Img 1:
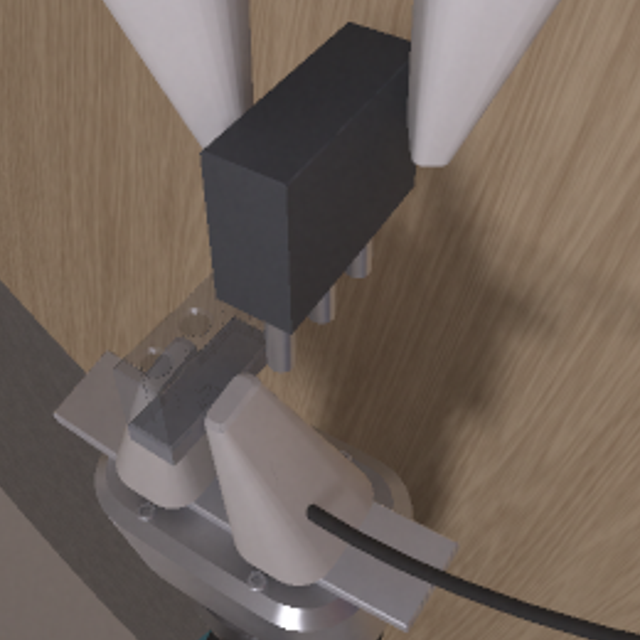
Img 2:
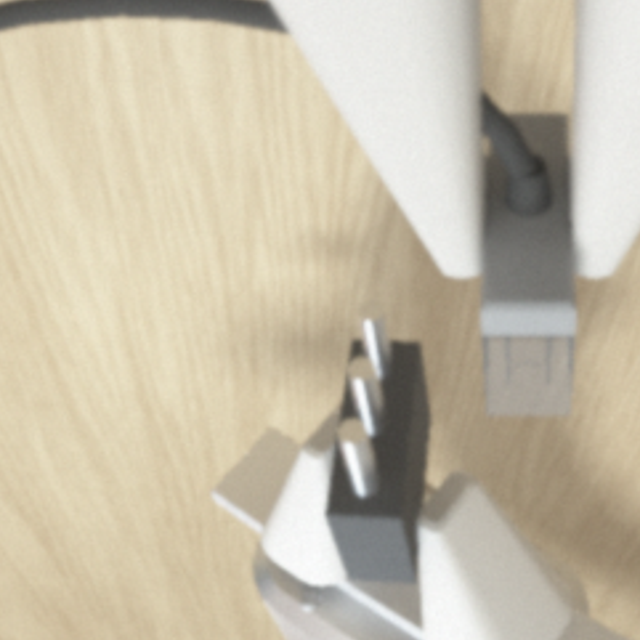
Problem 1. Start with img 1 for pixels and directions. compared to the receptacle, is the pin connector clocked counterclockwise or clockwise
counterclockwise
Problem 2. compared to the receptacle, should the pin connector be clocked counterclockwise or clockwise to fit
clockwise
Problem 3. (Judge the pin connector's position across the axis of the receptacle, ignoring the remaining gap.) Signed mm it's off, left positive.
-22 mm
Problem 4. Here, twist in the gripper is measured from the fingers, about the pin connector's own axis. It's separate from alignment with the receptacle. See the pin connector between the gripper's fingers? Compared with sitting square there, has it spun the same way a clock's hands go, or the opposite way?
It has spun the same way as a clock's hands, by 31°.
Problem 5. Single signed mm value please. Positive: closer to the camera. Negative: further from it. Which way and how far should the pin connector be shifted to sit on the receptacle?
-15
